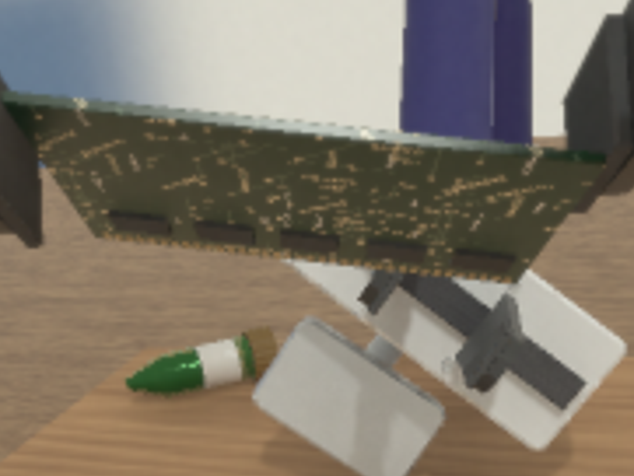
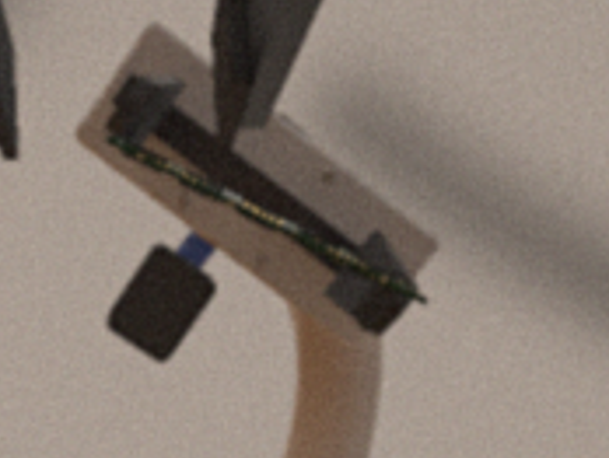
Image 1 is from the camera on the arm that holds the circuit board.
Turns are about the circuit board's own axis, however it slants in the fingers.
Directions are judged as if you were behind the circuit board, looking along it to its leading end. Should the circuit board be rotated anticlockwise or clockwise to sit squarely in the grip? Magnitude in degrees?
anticlockwise, 10.0°
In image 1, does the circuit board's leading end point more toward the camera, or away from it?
away
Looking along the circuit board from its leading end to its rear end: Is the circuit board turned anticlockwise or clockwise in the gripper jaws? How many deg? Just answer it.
anticlockwise, 10.0°
